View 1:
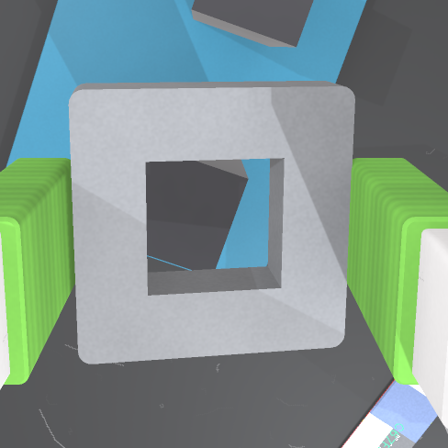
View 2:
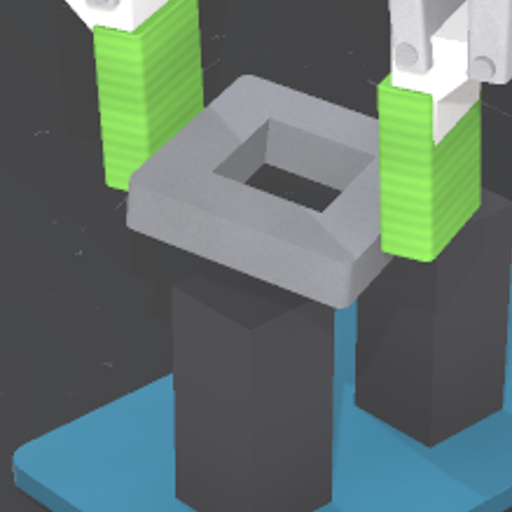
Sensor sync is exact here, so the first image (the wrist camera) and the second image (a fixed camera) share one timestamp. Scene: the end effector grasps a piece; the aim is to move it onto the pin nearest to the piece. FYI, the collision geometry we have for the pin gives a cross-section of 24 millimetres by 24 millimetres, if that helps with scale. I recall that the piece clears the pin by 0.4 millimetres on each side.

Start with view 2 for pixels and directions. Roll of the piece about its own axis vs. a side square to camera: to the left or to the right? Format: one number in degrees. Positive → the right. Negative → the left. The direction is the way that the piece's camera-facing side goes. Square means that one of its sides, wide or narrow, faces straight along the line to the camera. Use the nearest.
-24

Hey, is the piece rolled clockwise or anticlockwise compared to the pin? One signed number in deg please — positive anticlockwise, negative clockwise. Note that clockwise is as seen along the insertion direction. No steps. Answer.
19
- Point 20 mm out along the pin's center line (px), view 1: (176, 236)
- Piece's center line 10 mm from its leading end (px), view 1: (214, 225)
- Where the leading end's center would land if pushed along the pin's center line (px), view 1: (206, 190)
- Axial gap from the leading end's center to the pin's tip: 17.6 mm

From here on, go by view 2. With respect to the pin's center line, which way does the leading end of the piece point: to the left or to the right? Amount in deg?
Left, 5°

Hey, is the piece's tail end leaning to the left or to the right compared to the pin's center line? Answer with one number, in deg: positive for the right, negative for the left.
5
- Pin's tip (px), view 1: (179, 211)
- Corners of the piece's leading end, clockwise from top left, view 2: (121, 226), (240, 116), (452, 193), (344, 312)

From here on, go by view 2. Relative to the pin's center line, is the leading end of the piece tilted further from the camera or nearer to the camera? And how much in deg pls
Further, 5°

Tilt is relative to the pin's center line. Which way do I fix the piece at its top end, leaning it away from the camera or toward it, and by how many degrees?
Away from the camera, 5°
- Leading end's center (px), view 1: (207, 209)
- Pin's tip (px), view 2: (253, 287)
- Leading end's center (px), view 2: (289, 209)
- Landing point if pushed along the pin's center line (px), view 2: (289, 283)

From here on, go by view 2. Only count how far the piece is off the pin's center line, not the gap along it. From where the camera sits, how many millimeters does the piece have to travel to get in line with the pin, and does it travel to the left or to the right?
7.4 mm, to the left

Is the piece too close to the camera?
No.

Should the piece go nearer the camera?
Yes
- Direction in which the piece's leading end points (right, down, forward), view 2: [-0.07, 0.80, 0.59]
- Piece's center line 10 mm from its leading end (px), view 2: (294, 168)
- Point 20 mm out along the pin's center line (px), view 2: (253, 202)
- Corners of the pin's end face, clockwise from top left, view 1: (145, 143), (248, 178), (212, 276), (111, 243)

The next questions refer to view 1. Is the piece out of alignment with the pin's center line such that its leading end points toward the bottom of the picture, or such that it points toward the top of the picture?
Up

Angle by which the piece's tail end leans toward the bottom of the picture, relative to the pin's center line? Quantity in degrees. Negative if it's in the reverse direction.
2
